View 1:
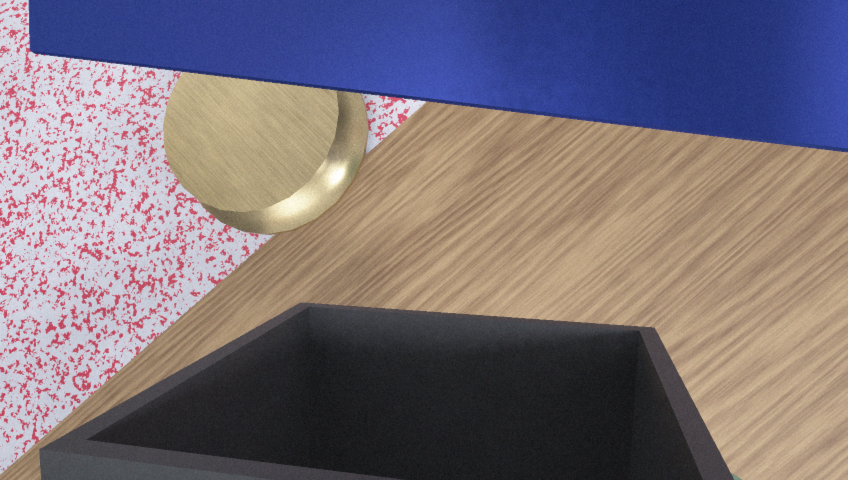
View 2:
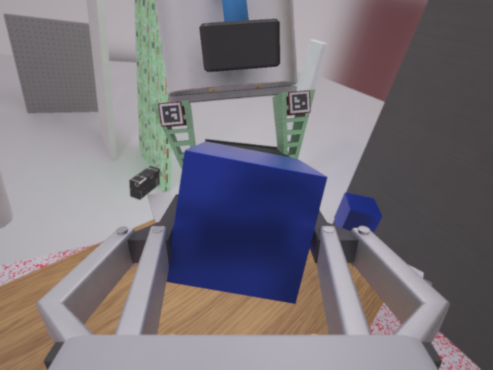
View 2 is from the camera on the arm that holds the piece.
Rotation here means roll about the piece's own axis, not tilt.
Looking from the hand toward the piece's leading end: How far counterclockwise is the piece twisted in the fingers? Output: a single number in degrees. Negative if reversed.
-11

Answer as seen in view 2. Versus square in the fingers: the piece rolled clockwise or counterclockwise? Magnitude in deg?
11° clockwise

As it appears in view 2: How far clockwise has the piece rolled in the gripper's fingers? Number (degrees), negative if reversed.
11

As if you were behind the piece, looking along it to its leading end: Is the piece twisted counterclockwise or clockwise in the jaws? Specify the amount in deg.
11° clockwise
